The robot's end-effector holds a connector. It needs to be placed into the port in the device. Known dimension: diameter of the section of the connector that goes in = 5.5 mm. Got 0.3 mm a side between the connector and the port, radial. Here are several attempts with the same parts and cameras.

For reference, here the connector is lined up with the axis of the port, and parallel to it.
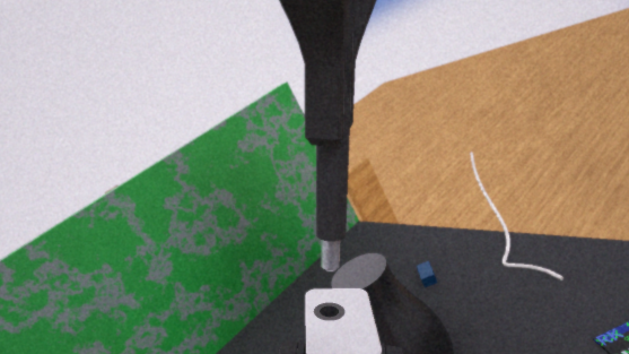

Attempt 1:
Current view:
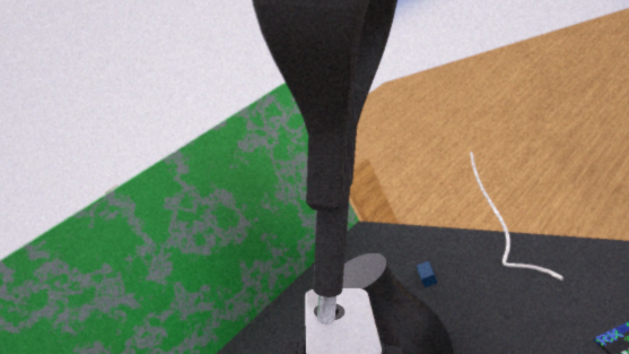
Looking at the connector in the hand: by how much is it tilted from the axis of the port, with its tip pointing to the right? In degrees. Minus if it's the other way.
-2
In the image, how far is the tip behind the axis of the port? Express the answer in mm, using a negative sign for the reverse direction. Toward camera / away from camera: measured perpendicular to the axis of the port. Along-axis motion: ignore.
-5.3
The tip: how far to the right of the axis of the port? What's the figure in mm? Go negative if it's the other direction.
-1.0
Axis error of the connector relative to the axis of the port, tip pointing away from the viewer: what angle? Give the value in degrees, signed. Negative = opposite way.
-2
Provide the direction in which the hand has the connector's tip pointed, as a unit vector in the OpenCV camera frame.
[-0.06, 0.91, 0.41]

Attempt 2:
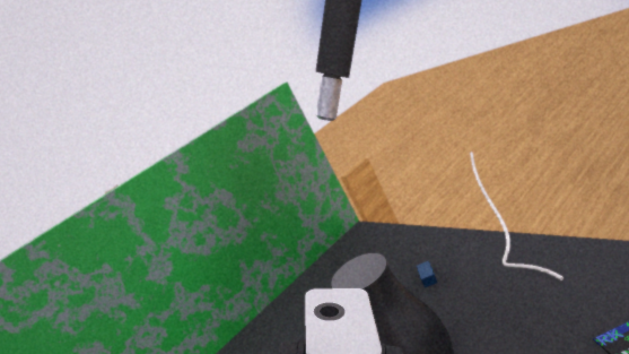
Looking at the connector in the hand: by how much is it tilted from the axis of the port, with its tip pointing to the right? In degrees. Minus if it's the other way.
-8
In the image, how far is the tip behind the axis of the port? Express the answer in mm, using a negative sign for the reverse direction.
+1.7
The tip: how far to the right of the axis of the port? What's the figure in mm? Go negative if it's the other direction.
-2.0
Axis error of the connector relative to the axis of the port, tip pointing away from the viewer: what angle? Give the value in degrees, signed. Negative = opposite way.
-6
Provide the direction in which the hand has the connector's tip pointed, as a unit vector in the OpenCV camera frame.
[-0.17, 0.93, 0.34]

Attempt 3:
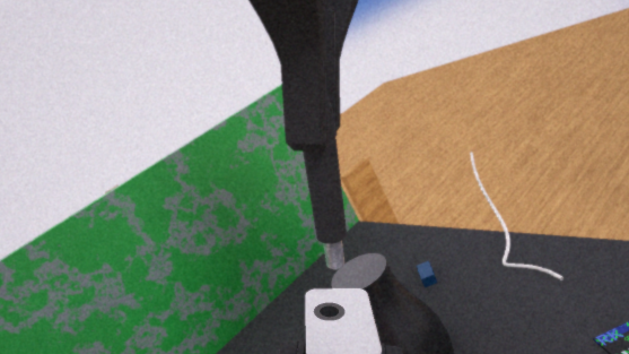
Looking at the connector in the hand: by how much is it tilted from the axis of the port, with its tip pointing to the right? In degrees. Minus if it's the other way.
+8
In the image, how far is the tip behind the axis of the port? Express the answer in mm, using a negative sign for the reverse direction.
-0.3
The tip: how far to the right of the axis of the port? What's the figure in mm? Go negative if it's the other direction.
+1.7
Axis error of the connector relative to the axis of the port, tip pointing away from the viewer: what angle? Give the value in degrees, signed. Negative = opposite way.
+9
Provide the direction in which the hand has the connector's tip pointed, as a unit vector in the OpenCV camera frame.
[0.10, 0.82, 0.57]

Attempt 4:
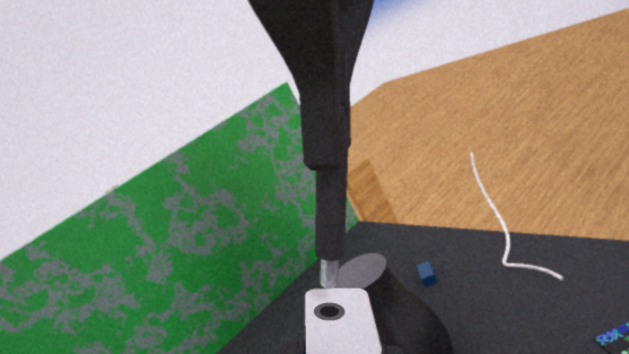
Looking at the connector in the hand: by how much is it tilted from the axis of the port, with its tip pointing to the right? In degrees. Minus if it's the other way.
0
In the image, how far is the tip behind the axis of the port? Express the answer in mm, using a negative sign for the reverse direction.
0.0
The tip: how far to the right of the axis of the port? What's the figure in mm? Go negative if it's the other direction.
-0.2
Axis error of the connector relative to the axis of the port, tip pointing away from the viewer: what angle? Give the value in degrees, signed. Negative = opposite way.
0
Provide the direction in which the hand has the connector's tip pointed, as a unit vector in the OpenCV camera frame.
[-0.03, 0.90, 0.44]

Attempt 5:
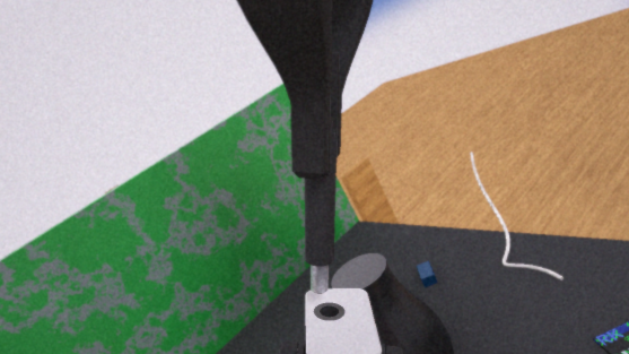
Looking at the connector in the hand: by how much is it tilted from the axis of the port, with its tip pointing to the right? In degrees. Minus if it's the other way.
0
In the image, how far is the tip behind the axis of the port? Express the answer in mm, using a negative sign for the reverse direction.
+0.7
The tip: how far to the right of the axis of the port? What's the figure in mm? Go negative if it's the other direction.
-3.3
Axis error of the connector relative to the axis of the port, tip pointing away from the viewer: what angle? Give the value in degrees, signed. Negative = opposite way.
0
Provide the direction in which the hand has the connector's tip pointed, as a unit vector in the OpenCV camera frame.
[-0.03, 0.90, 0.44]

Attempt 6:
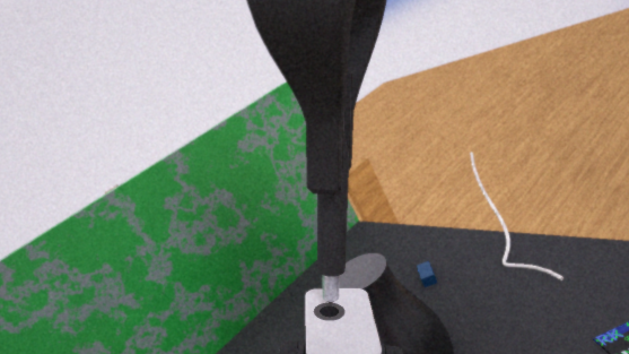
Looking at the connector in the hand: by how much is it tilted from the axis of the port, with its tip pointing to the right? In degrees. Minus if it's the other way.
0
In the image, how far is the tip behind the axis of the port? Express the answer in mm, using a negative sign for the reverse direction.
+2.9
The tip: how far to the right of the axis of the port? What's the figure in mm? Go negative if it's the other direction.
+0.3
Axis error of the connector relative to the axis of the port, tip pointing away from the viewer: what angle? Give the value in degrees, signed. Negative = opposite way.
+1
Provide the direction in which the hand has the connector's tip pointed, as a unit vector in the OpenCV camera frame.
[-0.03, 0.89, 0.45]

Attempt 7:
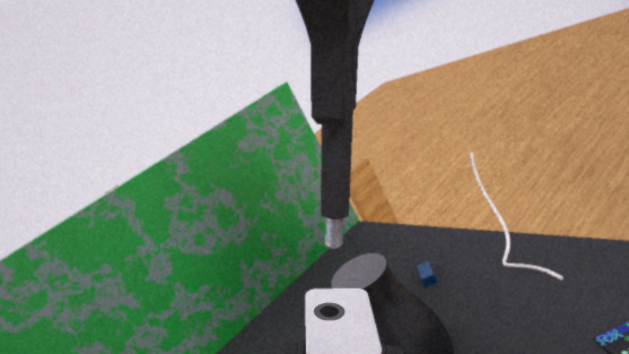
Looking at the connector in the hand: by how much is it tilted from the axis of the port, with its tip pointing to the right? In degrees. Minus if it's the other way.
0
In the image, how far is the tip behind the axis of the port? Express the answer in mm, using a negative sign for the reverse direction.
+8.1
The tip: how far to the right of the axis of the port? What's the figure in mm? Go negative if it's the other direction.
+1.0
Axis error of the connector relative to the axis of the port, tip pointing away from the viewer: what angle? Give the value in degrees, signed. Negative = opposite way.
0
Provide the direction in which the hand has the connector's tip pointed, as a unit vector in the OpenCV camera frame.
[-0.03, 0.90, 0.44]
